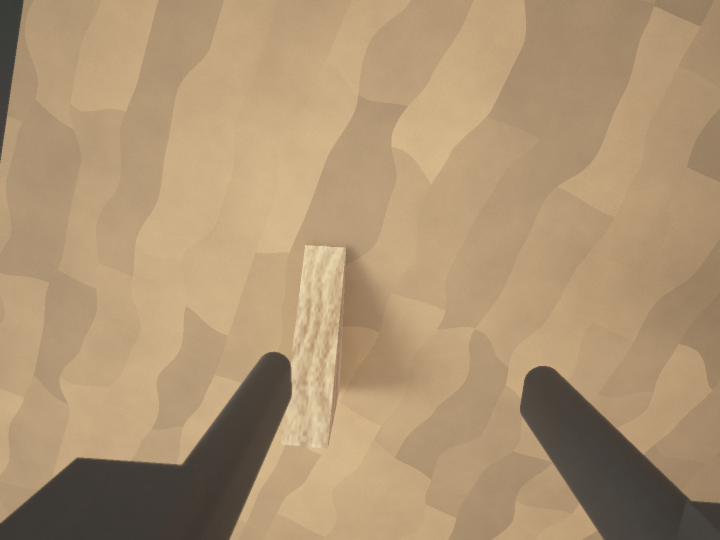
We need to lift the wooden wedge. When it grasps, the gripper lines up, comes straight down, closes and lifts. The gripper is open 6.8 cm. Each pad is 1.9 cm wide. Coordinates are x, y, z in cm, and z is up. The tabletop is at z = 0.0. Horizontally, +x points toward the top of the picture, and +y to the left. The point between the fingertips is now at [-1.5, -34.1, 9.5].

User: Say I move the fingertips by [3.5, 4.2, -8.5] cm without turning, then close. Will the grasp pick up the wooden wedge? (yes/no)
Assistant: no

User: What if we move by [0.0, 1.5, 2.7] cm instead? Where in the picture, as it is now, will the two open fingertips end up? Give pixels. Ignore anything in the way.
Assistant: [195, 445] and [505, 466]

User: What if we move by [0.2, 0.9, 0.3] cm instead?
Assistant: [258, 377] and [493, 390]
